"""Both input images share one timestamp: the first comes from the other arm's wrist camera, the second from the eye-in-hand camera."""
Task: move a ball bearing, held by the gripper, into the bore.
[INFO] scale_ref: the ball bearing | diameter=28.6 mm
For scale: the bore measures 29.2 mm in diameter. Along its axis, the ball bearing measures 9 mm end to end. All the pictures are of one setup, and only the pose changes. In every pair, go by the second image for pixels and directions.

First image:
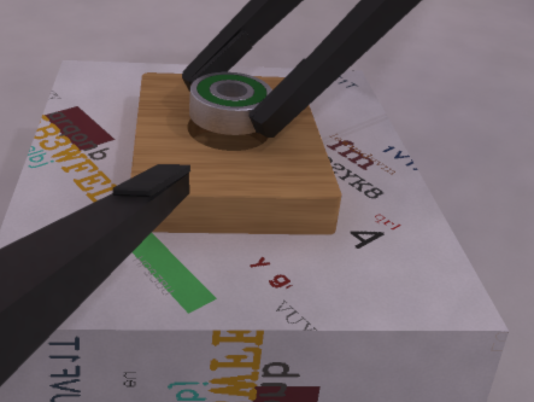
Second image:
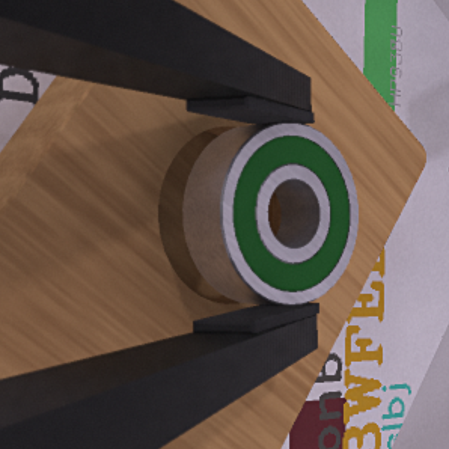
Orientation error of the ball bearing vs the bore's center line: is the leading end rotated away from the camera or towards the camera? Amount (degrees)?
0°
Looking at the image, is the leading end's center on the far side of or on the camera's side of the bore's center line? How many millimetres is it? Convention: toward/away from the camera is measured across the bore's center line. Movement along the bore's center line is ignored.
0.0 mm
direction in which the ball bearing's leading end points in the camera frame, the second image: [-0.72, 0.01, 0.70]

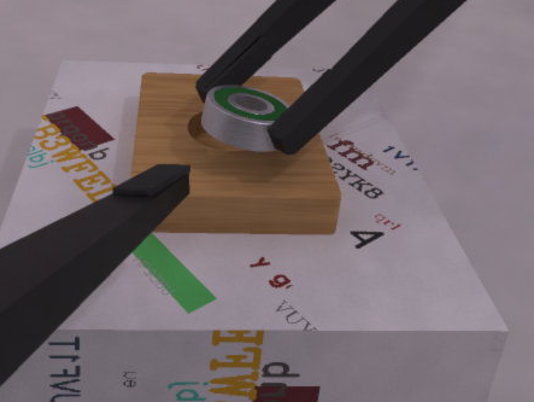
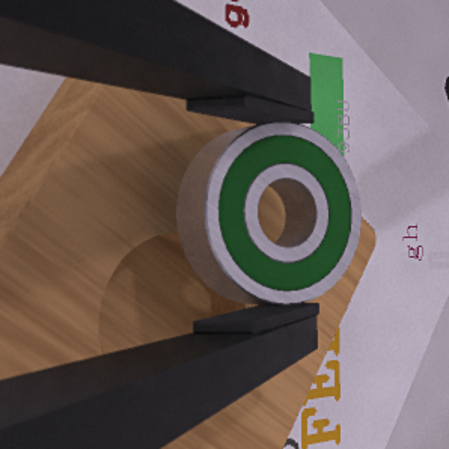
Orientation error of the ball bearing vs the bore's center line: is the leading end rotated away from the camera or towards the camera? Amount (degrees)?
10° away
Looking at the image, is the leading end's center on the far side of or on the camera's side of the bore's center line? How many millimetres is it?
7.7 mm to the far side
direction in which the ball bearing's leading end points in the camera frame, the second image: [-0.60, 0.04, 0.80]

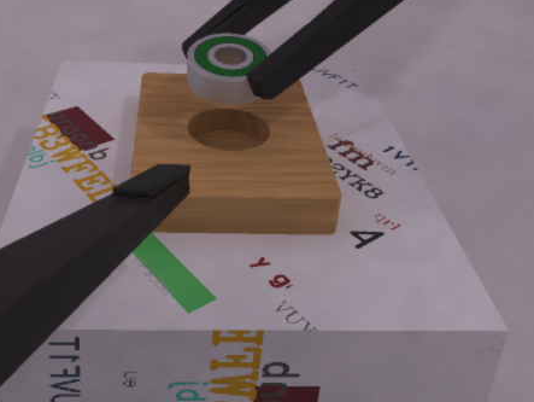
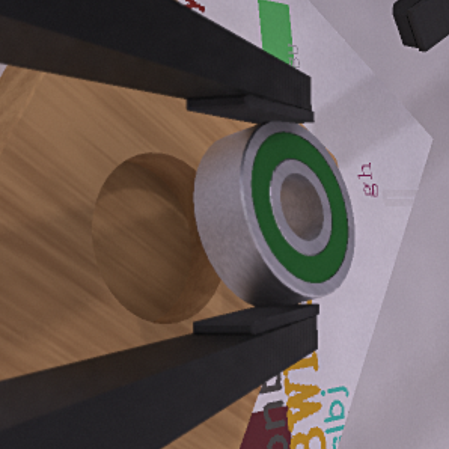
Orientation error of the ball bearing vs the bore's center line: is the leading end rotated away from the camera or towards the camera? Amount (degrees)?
7° towards
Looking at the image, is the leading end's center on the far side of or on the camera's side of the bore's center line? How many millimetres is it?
2.1 mm to the far side
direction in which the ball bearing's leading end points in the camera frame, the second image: [-0.82, 0.24, 0.52]
